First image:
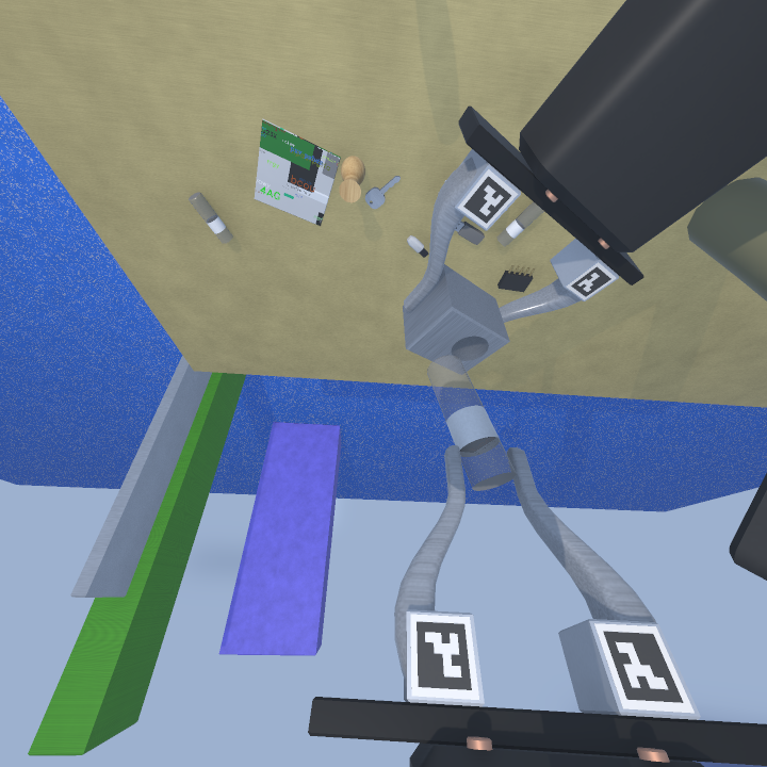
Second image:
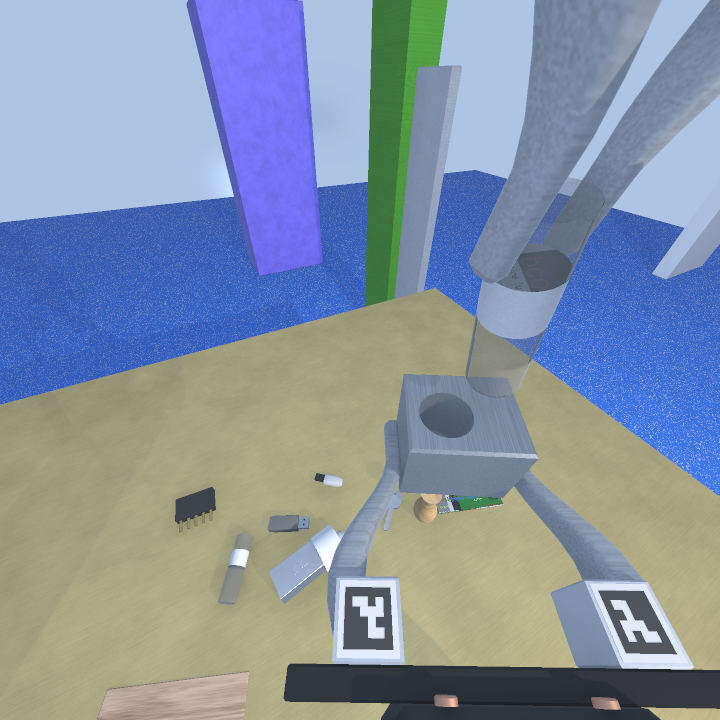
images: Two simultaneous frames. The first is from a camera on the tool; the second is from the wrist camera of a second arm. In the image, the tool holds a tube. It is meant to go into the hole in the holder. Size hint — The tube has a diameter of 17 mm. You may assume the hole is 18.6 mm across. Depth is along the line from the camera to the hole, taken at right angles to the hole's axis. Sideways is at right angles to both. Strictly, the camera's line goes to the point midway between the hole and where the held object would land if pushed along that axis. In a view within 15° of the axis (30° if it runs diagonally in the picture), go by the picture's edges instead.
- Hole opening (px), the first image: [469, 349]
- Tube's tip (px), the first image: [443, 366]
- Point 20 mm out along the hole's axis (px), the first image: [477, 380]
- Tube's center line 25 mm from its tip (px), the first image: [462, 409]
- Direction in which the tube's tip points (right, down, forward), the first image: [-0.22, -0.78, 0.58]
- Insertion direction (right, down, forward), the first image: [-0.02, -0.81, 0.58]
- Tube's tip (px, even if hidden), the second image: [492, 376]
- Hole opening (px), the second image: [446, 414]
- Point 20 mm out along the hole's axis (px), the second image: [460, 375]
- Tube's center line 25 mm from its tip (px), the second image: [508, 324]
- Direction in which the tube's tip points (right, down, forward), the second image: [0.17, 0.60, 0.78]
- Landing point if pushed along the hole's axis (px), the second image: [481, 399]
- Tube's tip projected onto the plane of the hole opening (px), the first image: [440, 346]

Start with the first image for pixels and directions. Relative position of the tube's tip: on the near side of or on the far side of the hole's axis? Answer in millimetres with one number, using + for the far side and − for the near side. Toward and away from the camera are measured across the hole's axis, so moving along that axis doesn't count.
-6.4

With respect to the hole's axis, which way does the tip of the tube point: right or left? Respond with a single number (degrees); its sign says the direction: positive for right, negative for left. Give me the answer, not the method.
-12

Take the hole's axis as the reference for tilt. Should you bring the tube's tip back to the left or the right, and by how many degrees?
The right, 12°

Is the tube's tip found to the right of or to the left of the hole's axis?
Left

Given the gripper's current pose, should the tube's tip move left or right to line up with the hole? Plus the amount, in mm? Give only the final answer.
14.0 mm right
